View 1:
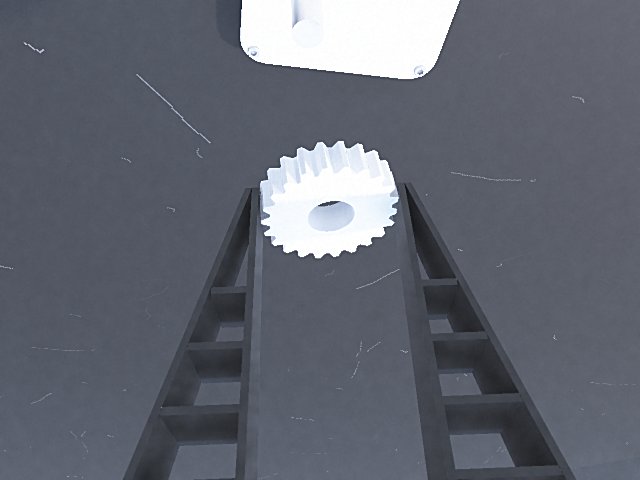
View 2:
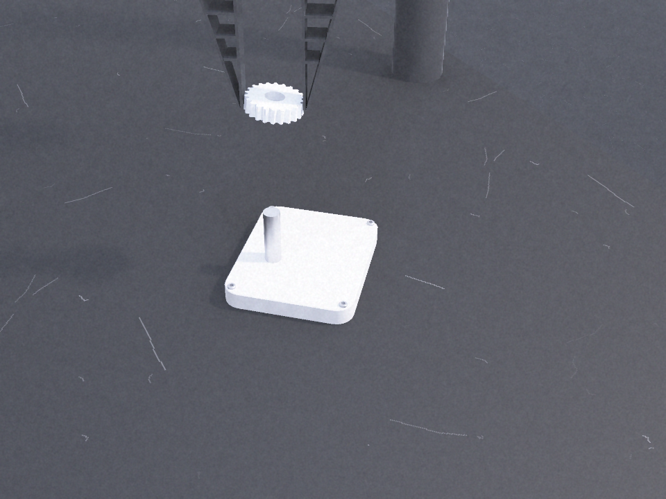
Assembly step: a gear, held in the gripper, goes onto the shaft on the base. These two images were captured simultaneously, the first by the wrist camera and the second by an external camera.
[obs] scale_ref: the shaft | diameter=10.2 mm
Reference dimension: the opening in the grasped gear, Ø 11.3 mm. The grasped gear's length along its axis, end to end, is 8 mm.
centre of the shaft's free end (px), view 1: [307, 34]
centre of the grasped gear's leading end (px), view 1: [325, 191]
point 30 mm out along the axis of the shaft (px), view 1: [310, 97]
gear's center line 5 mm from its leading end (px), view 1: [329, 206]
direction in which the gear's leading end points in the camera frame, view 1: [-0.14, -0.79, 0.59]
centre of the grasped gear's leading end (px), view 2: [273, 109]
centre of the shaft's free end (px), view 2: [271, 211]
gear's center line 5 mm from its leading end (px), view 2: [274, 101]
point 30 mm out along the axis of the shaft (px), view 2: [269, 168]
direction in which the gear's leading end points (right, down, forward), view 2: [-0.13, 0.79, 0.60]
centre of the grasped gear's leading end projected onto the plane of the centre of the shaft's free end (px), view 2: [276, 210]
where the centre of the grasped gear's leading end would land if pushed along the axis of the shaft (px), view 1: [317, 30]
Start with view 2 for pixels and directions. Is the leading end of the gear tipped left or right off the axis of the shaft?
left
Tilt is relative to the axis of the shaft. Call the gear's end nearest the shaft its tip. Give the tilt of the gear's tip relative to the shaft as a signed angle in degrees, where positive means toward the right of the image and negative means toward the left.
-6°
